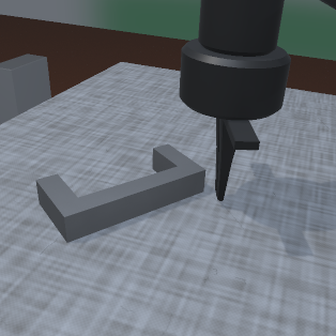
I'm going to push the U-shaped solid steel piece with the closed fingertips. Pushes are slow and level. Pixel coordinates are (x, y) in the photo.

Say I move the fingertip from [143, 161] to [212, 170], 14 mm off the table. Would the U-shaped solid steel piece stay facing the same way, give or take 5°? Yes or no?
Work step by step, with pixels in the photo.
In the photo, it goes mostly right.
The center of mass is at [130, 191].
The push's line passes above the center of mass.
Pushing right, above the center of mass, turns it clockwise.
Answer: No
